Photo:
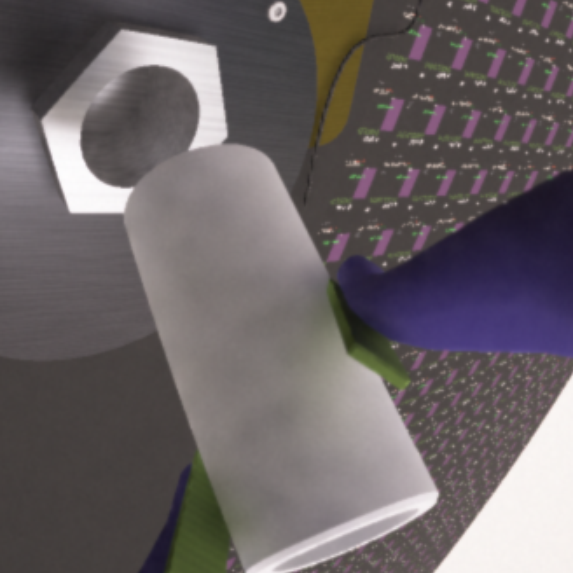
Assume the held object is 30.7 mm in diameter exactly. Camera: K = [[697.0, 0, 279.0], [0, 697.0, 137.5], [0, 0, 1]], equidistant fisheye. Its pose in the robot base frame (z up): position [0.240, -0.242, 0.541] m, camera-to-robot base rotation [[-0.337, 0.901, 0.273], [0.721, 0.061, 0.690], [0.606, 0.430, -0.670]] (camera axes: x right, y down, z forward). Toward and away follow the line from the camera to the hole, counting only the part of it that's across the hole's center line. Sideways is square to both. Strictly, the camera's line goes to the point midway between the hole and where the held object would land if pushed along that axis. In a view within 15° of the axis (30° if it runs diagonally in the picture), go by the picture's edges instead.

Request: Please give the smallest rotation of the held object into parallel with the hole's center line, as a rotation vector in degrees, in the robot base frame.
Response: [-7, -20, 0]

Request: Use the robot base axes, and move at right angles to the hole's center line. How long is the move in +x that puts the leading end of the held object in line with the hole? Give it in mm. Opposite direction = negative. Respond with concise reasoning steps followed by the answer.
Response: Move down in the image ≈ -2.7 mm, along [0.85, -0.53, 0.00]
Move away from the camera ≈ 4.6 mm, along [0.53, 0.85, 0.00]
x: -2.7 × 0.85 + 4.6 × 0.53 = 0.1 mm
Answer: 0.1

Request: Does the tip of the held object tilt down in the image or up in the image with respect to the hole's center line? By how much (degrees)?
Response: 21° up

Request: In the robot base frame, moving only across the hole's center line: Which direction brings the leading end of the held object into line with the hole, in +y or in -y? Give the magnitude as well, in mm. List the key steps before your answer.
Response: Move down in the image ≈ -2.7 mm, along [0.85, -0.53, 0.00]
Move away from the camera ≈ 4.6 mm, along [0.53, 0.85, 0.00]
y: -2.7 × -0.53 + 4.6 × 0.85 = 5.3 mm
Answer: 5.3 mm +y

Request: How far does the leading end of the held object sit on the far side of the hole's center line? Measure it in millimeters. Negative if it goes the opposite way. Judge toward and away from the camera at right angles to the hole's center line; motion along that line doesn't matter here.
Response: -4.6

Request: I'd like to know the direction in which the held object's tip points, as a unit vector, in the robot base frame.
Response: [-0.34, 0.12, -0.93]
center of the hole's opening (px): [142, 128]
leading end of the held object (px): [201, 201]
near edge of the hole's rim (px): [101, 89]
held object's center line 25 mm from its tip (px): [246, 310]
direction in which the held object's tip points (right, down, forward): [-0.36, -0.70, 0.62]
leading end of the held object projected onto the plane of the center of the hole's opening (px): [122, 126]
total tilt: 21°
